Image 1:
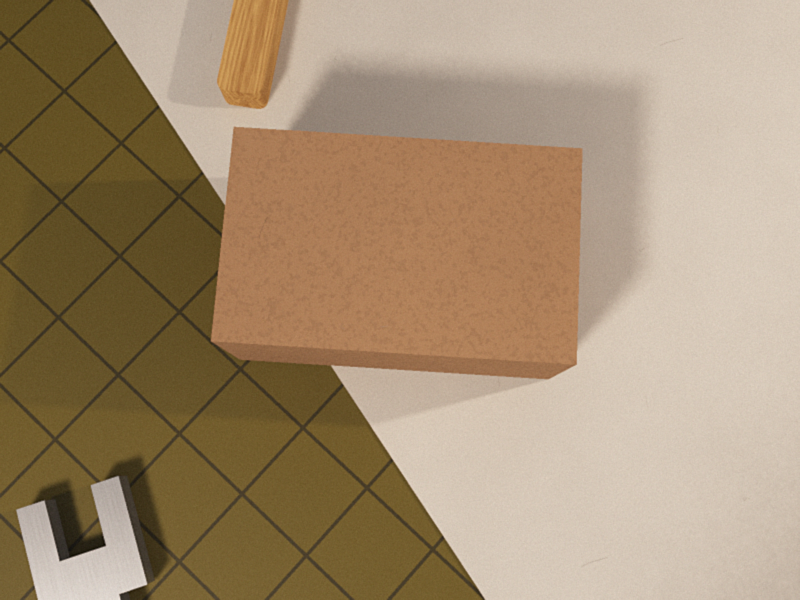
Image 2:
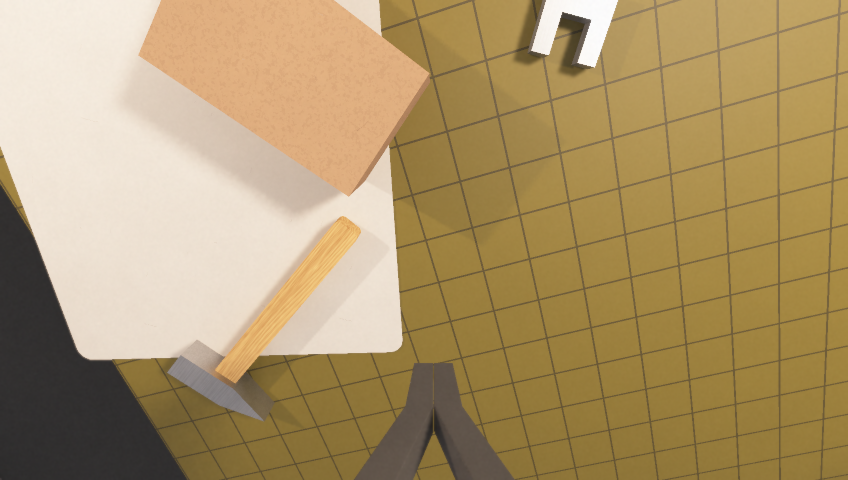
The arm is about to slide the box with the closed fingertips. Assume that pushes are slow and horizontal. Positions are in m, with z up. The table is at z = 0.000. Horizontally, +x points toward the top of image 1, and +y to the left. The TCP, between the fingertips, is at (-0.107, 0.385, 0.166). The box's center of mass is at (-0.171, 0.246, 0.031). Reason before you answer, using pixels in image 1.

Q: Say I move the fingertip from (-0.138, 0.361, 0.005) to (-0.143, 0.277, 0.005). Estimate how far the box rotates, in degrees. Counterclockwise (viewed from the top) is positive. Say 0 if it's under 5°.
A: Center of mass: (400, 260)
Path: (152, 204) to (332, 215)
Looking along the push, its line passes 0.025 m left of the center of mass.
Pushing on the left turns it clockwise.
Answer: -21
